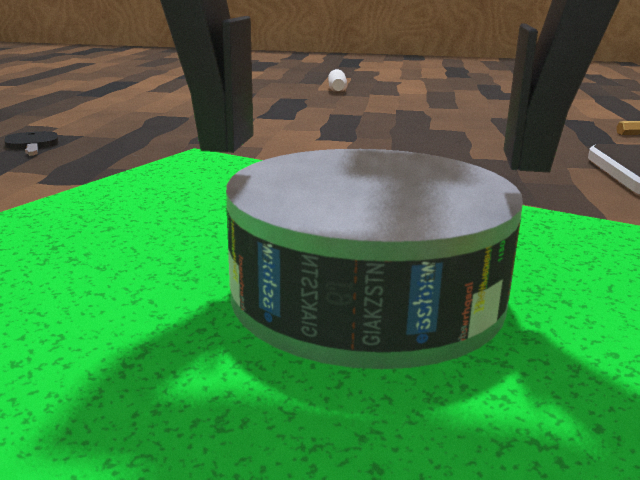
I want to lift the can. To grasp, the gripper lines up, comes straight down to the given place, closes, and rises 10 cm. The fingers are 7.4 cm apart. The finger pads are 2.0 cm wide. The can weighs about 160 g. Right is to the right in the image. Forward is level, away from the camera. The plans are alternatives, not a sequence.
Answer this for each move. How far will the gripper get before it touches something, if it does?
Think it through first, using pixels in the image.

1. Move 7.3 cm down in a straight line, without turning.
Path of the gripper's tip: (371, 152) to (360, 370)
Height above the table: 4.6 cm to -2.7 cm
After 1.2 cm, a finger hits the can at (499, 189).
Answer: About 1.2 cm

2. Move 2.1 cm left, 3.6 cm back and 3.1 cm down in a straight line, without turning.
Path of the gripper's tip: (371, 152) to (290, 311)
Height above the table: 4.6 cm to 1.5 cm
After 1.9 cm, a finger hits the can at (488, 203).
Answer: About 1.9 cm

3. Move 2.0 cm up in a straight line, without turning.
Path of the gripper's tip: (371, 152) to (375, 79)
Height above the table: 4.6 cm to 6.6 cm
Nothing is in the way.
Answer: All the way

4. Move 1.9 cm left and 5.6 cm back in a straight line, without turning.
Path of the gripper's tip: (371, 152) to (298, 222)
Height above the table: 4.6 cm to 4.6 cm
Nothing is in the way.
Answer: All the way

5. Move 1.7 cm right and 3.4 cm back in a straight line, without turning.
Path of the gripper's tip: (371, 152) to (454, 190)
Height above the table: 4.6 cm to 4.6 cm
Nothing is in the way.
Answer: All the way
